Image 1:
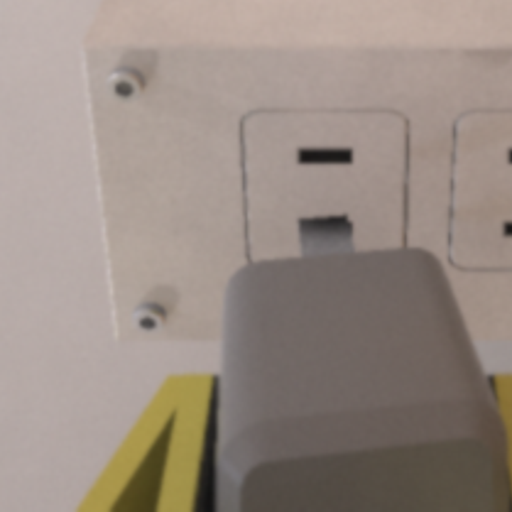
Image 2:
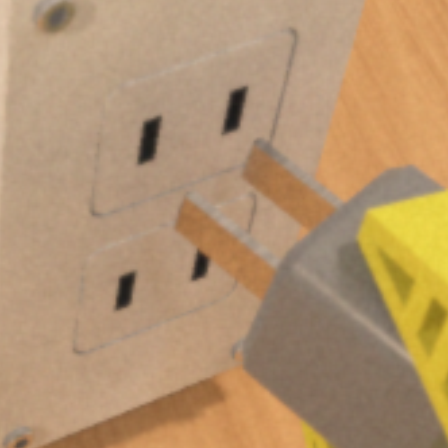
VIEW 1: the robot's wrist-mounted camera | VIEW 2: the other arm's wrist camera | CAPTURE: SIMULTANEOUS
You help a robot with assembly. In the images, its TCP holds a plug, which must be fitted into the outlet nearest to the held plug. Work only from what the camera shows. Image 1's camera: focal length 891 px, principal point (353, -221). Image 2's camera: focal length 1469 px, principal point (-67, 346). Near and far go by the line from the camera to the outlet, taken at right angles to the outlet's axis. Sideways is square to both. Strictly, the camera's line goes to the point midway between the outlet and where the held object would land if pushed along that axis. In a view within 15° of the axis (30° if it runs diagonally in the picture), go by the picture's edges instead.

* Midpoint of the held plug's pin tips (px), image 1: (323, 269)
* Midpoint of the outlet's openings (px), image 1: (325, 193)
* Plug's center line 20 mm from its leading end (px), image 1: (340, 379)
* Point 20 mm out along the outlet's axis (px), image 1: (320, 325)
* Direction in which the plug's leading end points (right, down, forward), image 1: [-0.12, -0.03, 0.99]
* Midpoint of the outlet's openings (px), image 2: (192, 125)
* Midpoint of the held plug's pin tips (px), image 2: (215, 181)
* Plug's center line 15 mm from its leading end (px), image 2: (310, 257)
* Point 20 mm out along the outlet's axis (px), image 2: (283, 229)
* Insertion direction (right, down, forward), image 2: [-0.44, -0.70, 0.56]
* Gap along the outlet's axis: 10 mm
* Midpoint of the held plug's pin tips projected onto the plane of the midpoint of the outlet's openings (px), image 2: (173, 132)
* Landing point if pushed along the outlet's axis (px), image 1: (325, 209)

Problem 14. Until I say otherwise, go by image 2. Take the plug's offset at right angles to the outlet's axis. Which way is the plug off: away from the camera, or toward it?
toward

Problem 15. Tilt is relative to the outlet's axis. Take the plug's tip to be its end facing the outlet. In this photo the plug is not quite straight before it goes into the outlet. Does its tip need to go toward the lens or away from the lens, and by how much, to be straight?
Away from the lens, 16°

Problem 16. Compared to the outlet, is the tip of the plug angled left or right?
Left.

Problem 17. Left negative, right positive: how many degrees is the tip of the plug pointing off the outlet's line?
-10°
